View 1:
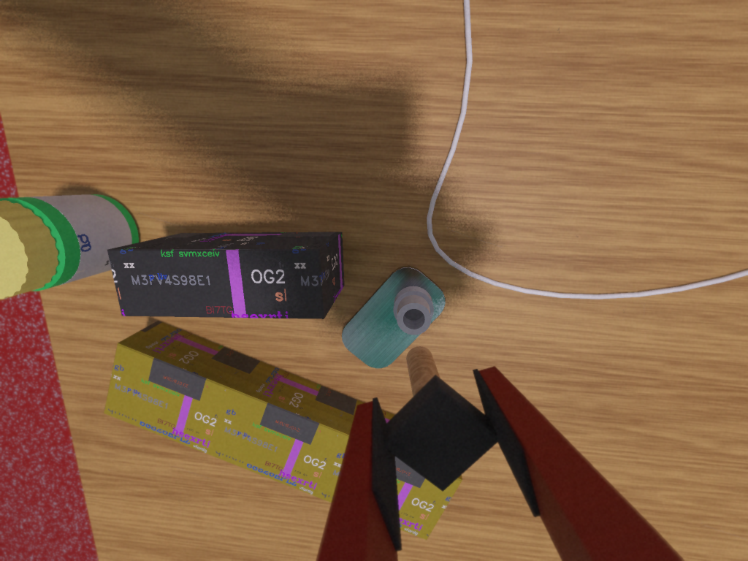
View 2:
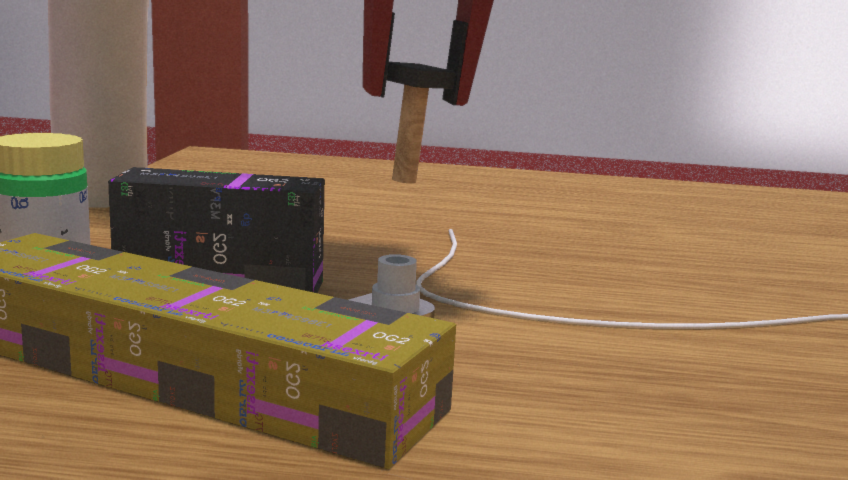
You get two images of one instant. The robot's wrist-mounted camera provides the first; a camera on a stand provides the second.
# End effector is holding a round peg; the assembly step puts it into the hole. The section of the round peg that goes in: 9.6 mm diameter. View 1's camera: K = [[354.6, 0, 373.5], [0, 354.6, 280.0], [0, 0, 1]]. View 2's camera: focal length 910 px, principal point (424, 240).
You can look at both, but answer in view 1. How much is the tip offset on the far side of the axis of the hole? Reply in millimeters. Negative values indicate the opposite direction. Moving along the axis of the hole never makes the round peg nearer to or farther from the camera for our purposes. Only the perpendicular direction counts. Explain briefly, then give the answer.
View 1: tip at (419, 358), hole at (413, 319)
View 2: tip at (404, 180), hole at (397, 260)
Let g be the gap along the axis, d the offset away from view 1's camera, and s the offset to the right in view 1
s ≈ 1.2 mm
In view 1 it looks 14.3 mm out along the axis: 0.37 g + 0.93 d - 0.01 s = 14.3
In view 2 it looks 31.2 mm out along the axis: 0.96 g - 0.29 d = 31.2
Solving: g = 33.2 mm, d = 2.2 mm
So: 2.2

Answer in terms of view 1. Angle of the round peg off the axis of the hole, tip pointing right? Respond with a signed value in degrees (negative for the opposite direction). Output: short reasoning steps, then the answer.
Tip at (419, 358)
30 mm back along its center line: (432, 407)
If it were straight, that would be at (423, 409)
The difference has a component of 9.4 px right
At about 3.57 px/mm, that's 9.4 / 3.57 = 2.6 mm
Its back end leans asin(2.6 / 30) = 5° that way, so its tip points left
So: -5

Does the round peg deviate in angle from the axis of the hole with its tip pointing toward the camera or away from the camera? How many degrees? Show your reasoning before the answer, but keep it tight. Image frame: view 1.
If it were straight, the round peg would be seen about 28° from end-on
It's seen about 28° from end-on
Its back end leans 28 - 28 = 0°
So: 0 deg
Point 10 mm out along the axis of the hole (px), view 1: (414, 327)
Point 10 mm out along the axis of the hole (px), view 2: (398, 236)
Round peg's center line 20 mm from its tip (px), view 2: (410, 130)
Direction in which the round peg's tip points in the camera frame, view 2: [-0.14, 0.96, 0.26]
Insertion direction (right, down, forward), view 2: [-0.05, 0.96, 0.27]
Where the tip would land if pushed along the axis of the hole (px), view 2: (400, 261)
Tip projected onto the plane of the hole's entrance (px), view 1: (416, 323)
